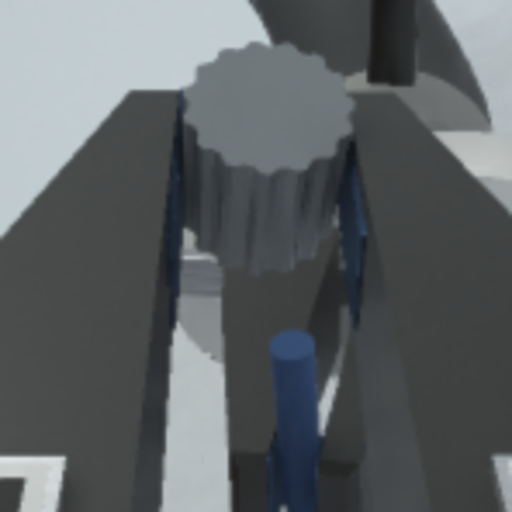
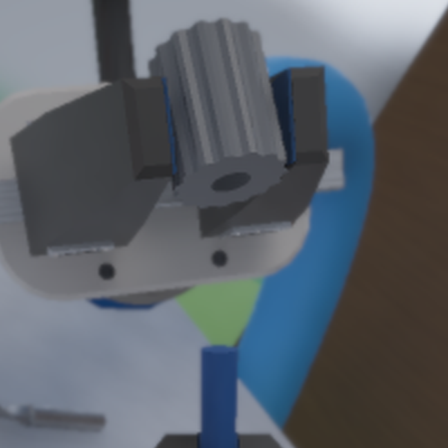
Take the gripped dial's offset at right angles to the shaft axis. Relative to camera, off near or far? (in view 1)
Near

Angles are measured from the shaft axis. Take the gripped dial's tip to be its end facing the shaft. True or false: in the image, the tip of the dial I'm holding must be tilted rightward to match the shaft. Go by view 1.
True

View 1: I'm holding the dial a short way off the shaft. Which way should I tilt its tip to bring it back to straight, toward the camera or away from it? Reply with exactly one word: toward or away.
toward

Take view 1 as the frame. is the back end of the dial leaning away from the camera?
no

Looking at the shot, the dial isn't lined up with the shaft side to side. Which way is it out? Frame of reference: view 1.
Left
